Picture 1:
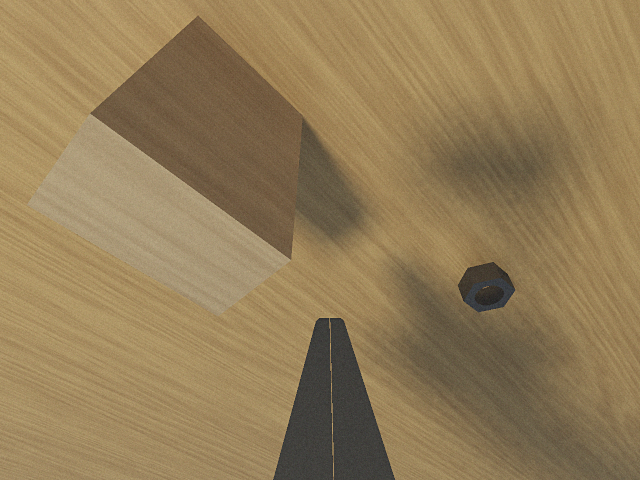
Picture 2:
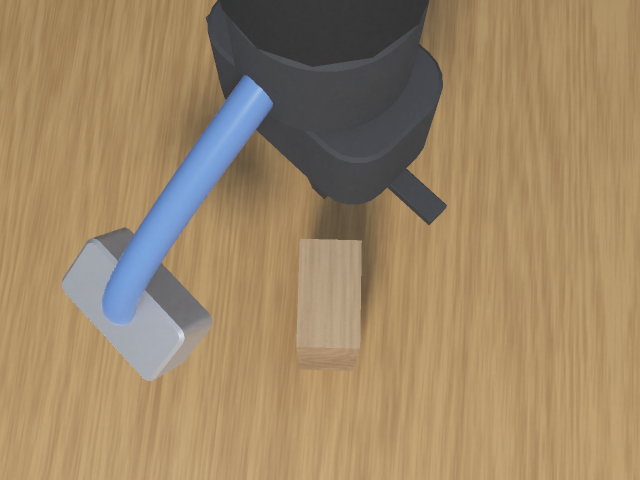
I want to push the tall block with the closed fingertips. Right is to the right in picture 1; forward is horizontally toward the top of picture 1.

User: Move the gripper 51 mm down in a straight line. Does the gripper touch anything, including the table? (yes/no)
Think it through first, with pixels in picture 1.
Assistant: Path of the gripper's tip: [329, 321] to [327, 223]
Height above the table: 98 mm to 47 mm
Nothing is in the way.
Answer: no
